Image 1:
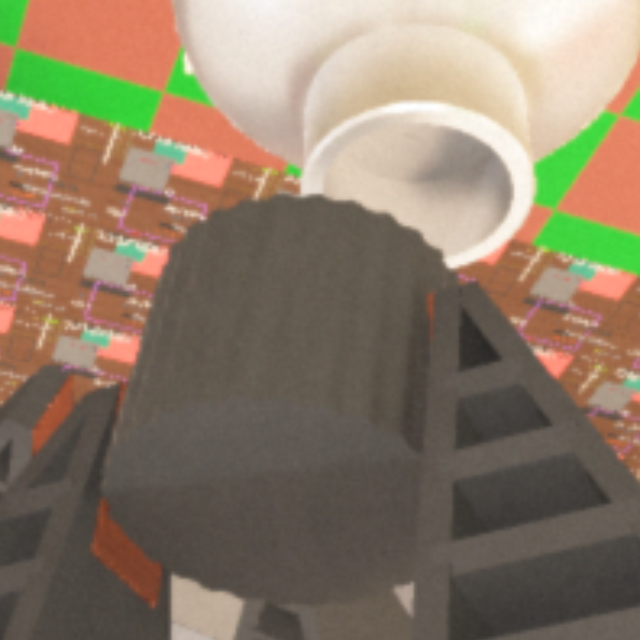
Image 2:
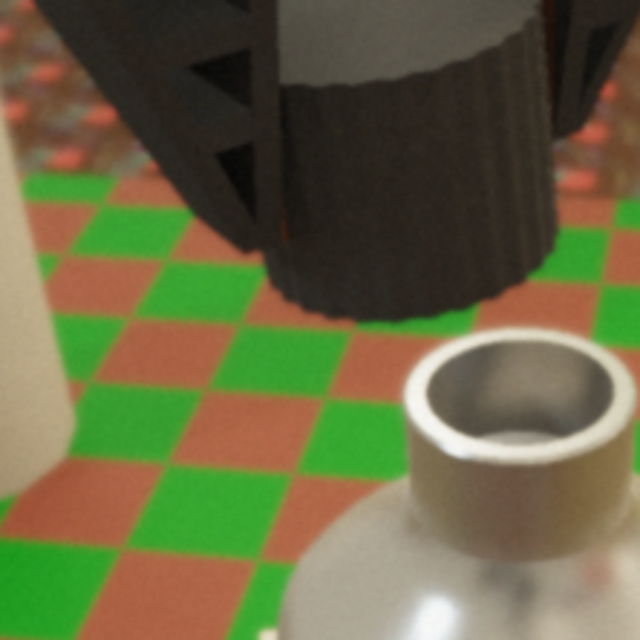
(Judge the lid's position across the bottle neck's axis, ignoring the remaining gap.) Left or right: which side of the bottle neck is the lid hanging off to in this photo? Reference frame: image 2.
left
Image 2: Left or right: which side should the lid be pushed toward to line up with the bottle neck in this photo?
right
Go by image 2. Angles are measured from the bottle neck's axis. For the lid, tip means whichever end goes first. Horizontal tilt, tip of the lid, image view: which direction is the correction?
Left
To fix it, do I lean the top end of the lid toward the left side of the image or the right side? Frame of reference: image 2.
Right side
